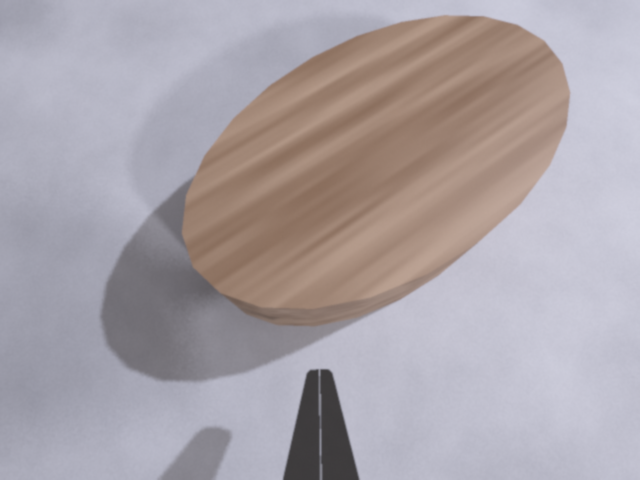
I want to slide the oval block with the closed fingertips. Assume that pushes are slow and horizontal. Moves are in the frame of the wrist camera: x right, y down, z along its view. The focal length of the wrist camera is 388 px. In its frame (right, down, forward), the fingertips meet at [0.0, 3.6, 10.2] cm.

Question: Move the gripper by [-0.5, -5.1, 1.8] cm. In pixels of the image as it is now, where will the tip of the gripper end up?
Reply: [303, 190]

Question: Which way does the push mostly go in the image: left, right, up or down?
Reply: up

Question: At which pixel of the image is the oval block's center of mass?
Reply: [378, 172]

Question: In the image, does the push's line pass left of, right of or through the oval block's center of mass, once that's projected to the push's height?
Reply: Left of it

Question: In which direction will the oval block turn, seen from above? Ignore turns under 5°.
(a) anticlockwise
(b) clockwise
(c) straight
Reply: b
